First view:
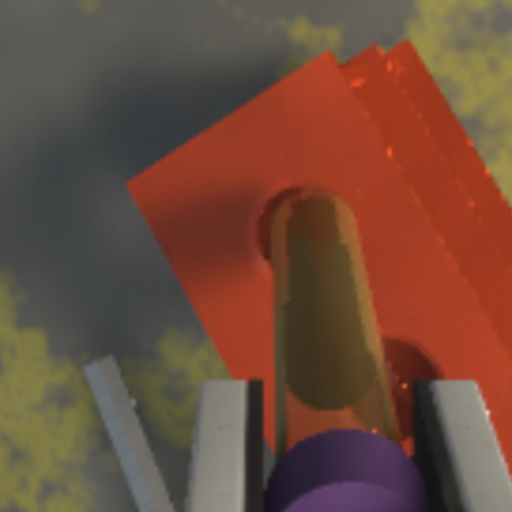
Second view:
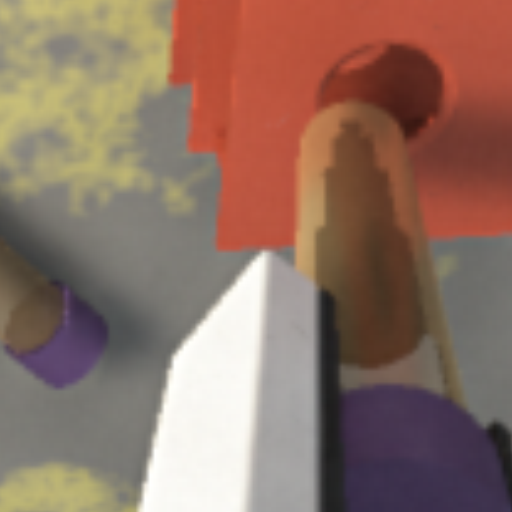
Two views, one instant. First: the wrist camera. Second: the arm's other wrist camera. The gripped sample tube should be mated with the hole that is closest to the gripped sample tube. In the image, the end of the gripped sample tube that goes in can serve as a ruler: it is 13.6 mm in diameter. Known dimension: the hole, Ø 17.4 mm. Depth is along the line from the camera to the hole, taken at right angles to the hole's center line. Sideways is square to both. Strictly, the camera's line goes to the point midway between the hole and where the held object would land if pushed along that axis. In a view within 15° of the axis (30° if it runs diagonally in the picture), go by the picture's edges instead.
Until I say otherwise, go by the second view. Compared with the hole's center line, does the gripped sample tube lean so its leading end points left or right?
Right
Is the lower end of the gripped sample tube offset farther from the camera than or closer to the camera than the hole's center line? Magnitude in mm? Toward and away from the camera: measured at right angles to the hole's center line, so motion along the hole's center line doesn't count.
Closer, 4 mm
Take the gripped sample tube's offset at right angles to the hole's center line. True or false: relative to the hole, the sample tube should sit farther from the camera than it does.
True
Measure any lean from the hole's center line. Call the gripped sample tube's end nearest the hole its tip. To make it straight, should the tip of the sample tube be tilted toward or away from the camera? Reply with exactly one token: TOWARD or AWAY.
TOWARD
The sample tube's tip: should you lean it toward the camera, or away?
toward
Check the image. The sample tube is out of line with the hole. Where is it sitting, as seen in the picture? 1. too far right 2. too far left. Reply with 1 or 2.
2
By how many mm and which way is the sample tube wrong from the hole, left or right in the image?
7 mm left
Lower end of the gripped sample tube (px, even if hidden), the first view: (313, 228)
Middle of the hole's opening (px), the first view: (301, 237)
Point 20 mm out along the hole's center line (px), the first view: (253, 259)
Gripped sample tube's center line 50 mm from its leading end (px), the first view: (328, 355)
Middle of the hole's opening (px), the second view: (385, 103)
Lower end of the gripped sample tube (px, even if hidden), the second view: (352, 151)
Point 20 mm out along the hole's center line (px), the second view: (429, 192)
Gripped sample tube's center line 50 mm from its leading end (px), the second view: (367, 296)
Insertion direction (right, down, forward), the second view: [-0.24, -0.66, 0.71]
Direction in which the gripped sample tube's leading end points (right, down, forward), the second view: [-0.01, -0.37, 0.93]
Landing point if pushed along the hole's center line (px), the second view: (331, 103)
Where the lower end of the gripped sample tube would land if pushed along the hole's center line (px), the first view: (337, 217)
